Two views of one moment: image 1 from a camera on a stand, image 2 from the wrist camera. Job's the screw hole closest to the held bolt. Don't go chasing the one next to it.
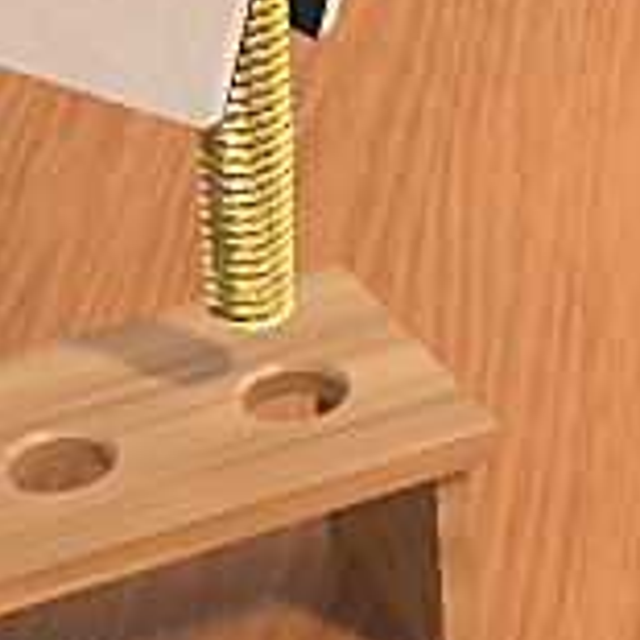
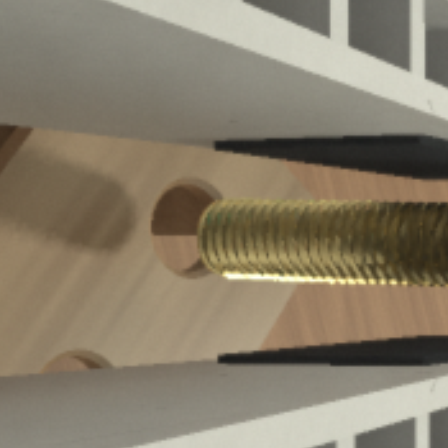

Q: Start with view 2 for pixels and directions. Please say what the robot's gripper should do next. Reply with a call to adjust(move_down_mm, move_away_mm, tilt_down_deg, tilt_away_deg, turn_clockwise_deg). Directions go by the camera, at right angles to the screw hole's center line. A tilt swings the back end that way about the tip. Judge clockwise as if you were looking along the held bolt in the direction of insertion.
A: adjust(-1.0, 2.7, -2, -5, 0)
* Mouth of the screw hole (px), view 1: [291, 390]
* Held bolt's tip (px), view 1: [249, 307]
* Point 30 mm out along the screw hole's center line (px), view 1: [258, 65]
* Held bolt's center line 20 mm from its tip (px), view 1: [242, 93]
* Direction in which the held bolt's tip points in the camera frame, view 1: [-0.01, 0.68, 0.73]
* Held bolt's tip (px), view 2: [223, 237]
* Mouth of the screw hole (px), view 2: [192, 228]
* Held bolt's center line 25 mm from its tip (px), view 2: [421, 244]
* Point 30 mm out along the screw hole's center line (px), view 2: [399, 226]
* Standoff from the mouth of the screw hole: 8 mm
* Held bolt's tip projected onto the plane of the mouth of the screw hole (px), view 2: [170, 237]
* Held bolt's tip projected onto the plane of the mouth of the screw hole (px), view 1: [259, 390]

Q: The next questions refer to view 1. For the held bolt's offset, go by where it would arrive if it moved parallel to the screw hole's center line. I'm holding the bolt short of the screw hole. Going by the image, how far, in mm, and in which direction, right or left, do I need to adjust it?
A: 3 mm, right

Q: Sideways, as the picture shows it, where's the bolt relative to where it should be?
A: Too far left
